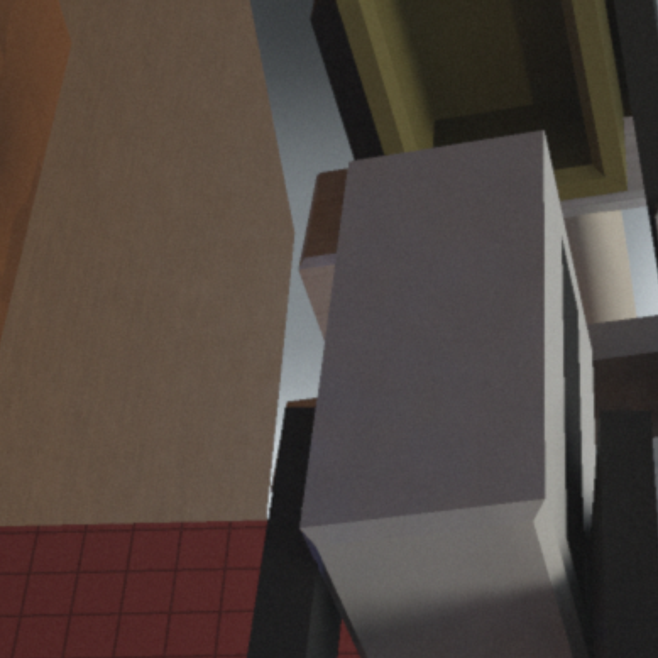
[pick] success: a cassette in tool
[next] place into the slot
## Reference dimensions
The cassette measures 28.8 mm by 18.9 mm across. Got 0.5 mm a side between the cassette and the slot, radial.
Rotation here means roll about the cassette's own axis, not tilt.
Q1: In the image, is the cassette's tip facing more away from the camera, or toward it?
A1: Away
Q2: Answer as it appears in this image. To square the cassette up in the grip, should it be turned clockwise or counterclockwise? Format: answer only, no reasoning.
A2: Clockwise
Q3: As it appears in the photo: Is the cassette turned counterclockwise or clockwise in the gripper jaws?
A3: Counterclockwise
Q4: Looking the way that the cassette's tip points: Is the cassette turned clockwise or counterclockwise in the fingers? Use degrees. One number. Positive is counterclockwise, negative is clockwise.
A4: 12
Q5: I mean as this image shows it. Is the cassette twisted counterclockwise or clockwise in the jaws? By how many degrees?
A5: Counterclockwise, 12°
